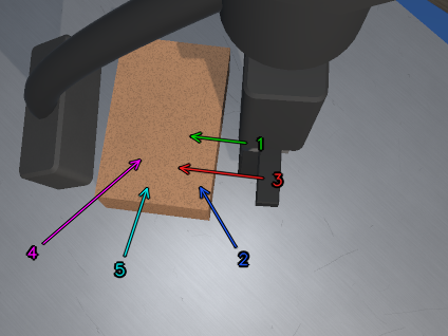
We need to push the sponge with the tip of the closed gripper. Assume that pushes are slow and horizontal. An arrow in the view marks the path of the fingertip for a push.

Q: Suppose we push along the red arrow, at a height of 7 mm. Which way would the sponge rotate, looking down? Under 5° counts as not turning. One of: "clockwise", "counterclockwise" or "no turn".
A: clockwise
